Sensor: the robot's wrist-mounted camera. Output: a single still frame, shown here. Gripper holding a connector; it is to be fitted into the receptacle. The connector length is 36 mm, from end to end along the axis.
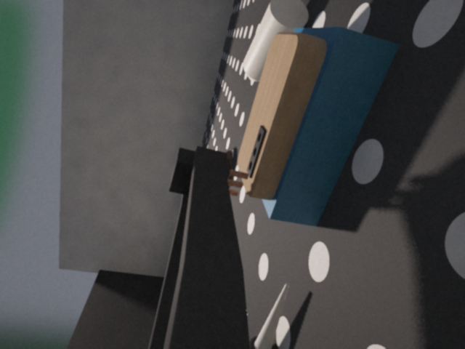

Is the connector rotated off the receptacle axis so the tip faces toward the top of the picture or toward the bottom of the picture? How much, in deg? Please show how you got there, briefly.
Tip at (242, 185)
30 mm back along its center line: (185, 173)
If it were straight, that would be at (185, 174)
The difference has a component of 1.9 px toward the top of the picture
At about 1.99 px/mm, that's 1.9 / 1.99 = 1.0 mm
Its back end leans asin(1.0 / 30) = 2° that way, so its tip points toward the bottom of the picture
Answer: 2 degrees down

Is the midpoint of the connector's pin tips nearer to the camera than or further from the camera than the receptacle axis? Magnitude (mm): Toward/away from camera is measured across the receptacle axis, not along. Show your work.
Tip at (242, 185), receptacle at (254, 151)
Gap along the axis ≈ 2.4 mm
Pushed straight in, it lands at (246, 186)
Its miss has a component of 1.2 px further from the camera
Scale that way ≈ 0.5 px/mm
Offset = 1.2 / 0.5 = 2.4 mm
Answer: 2.4 mm further

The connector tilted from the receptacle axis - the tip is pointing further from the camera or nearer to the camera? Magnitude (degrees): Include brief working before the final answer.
If it were straight, the connector would be seen about 76° from end-on
It's seen about 75° from end-on
Its back end leans 76 - 75 = 1° nearer to the camera, so its tip points further from the camera
Answer: 1 degree further

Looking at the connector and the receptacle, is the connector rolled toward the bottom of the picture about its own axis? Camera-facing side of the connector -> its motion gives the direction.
Yes
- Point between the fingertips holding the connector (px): (203, 171)
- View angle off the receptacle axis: 75 degrees
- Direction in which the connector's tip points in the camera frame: [0.96, 0.21, 0.21]
